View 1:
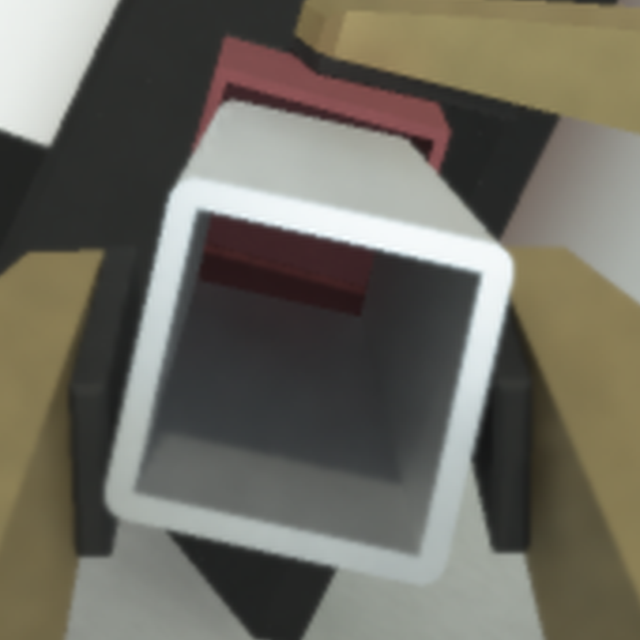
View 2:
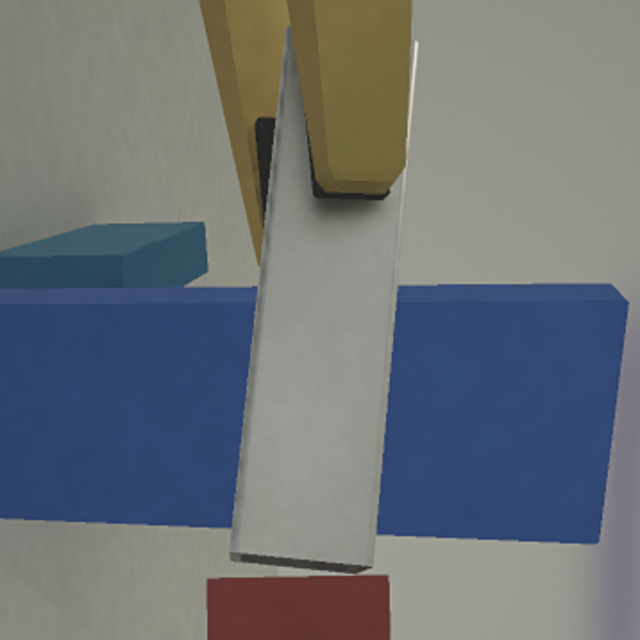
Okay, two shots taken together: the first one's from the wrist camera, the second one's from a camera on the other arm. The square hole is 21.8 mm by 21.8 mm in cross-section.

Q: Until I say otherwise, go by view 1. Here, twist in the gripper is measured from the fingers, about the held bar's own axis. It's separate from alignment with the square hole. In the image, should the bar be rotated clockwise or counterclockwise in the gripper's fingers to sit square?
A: counterclockwise

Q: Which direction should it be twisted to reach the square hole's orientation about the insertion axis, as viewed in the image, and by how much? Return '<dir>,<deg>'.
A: clockwise,3

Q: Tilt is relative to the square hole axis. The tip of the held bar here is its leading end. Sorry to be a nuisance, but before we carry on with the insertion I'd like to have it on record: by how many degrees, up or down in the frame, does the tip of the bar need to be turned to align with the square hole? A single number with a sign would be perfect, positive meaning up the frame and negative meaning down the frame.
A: +7°

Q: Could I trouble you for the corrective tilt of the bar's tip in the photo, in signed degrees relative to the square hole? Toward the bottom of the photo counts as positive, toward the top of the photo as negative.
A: -7°

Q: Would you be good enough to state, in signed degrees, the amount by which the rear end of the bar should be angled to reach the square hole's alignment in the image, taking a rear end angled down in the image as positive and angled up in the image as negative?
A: +7°
